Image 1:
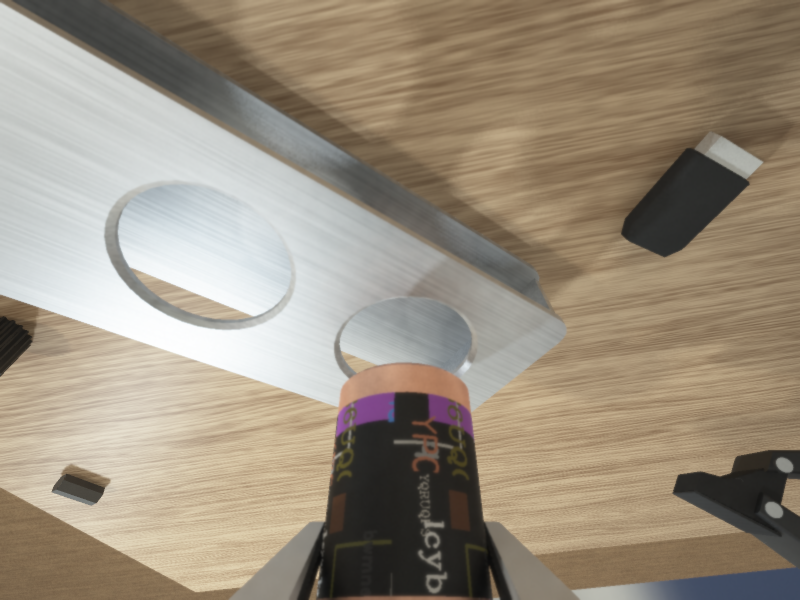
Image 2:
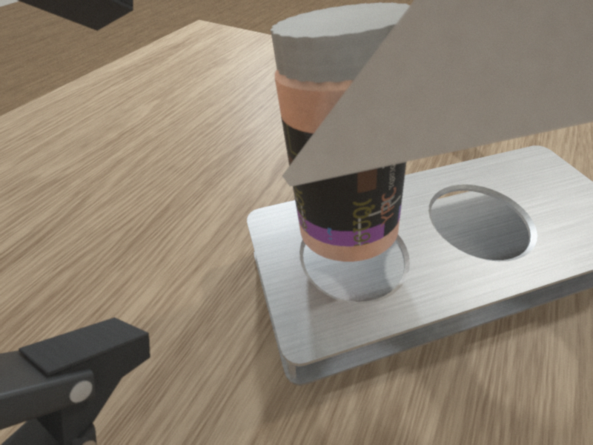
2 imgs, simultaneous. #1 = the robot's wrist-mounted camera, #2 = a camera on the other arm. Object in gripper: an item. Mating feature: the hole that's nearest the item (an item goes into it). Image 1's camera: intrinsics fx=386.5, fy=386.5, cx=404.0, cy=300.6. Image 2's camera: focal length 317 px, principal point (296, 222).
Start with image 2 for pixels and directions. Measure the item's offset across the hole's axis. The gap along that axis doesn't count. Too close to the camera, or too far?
Too far.
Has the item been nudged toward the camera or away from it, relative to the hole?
Away from it
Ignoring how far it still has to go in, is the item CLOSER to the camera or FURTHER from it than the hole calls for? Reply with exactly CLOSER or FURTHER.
FURTHER
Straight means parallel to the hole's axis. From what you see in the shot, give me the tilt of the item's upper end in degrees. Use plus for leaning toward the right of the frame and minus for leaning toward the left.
-9°
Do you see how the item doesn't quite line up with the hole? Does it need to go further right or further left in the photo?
It needs to go further right.
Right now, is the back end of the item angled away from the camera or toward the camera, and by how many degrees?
Away from the camera, 7 degrees
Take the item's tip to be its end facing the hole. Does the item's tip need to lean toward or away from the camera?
It needs to lean away from the camera.
